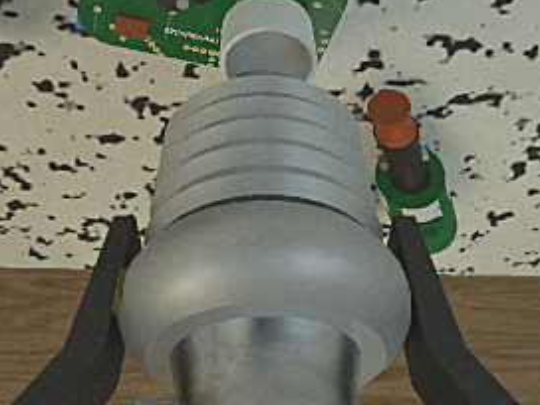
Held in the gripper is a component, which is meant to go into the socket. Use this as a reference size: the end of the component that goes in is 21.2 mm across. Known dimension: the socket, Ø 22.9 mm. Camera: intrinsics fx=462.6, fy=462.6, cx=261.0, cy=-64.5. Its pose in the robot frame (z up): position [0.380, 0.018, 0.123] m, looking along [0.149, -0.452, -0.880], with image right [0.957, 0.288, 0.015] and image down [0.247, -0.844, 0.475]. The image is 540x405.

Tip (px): (261, 99)
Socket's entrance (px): (268, 65)
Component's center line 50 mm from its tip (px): (265, 361)
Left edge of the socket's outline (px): (225, 66)
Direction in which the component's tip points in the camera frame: [-0.01, -0.48, 0.88]
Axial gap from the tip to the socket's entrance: 11 mm
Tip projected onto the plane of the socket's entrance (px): (260, 66)
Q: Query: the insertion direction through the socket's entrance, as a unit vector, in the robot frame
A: [0.00, 0.00, -1.00]
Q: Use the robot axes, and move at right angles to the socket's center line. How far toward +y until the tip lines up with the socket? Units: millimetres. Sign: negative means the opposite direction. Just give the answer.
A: 1
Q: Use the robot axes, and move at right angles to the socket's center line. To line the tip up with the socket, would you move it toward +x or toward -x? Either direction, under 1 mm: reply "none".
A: +x
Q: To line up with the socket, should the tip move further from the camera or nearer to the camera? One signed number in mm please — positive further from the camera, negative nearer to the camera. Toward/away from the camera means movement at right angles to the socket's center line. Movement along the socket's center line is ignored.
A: 0
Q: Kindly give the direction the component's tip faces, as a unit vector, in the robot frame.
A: [0.00, 0.00, -1.00]
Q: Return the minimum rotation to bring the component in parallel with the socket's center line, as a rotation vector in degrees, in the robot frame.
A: [0, 0, 0]
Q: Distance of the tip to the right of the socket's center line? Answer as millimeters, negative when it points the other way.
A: -2
